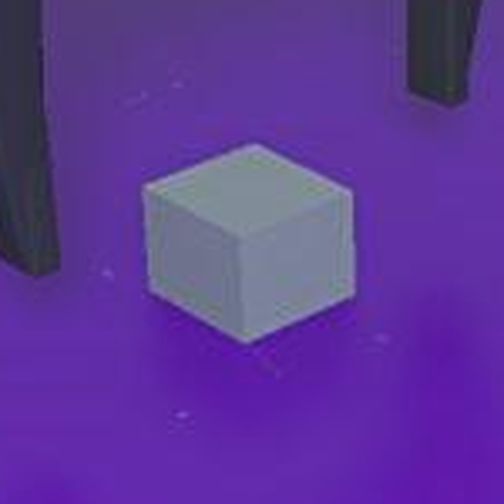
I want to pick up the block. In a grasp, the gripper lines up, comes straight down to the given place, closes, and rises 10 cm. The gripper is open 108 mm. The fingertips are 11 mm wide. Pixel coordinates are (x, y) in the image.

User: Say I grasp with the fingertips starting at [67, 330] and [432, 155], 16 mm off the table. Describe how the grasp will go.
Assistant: It's held firmly, and lifts cleanly.
